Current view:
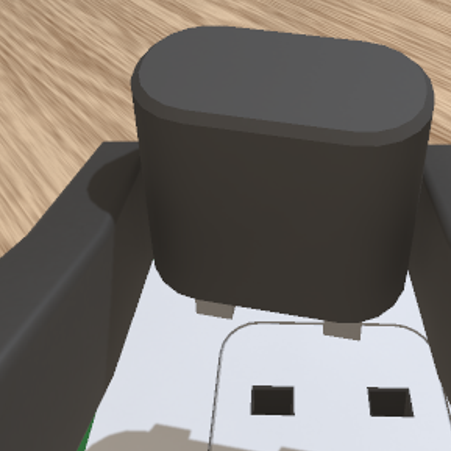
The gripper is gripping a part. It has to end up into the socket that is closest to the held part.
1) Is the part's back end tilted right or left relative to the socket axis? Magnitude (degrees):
1 deg left
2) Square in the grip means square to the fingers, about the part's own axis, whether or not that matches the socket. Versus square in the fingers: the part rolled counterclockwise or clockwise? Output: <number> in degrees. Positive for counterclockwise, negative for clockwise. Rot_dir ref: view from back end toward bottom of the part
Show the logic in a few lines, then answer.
Across its bottom, its midline runs from (199, 304) to (360, 331)
Square in the fingers, that would run from (197, 317) to (360, 318)
So it's rolled about 10° clockwise
Final answer: -10
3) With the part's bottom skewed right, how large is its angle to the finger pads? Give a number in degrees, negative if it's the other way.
0
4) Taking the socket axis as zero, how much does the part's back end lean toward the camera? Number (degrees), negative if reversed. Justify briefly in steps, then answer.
If it were straight, the part would be seen about 43° from end-on
It's seen about 33° from end-on
Its back end leans 43 - 33 = 10° toward the camera, so its bottom points away from the camera
Final answer: 10
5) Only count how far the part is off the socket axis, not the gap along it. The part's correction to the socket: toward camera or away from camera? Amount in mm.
Away from camera, 2.2 mm.
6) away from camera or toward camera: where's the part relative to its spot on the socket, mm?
toward camera, 2.2 mm
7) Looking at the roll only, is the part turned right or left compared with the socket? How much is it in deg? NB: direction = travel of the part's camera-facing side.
10 deg left
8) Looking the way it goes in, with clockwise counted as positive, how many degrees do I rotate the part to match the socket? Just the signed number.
-10
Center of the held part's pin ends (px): (279, 318)
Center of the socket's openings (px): (331, 401)
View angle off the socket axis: 37 deg
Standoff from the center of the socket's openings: 21.6 mm
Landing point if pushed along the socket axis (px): (275, 407)
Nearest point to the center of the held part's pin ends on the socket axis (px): (339, 312)
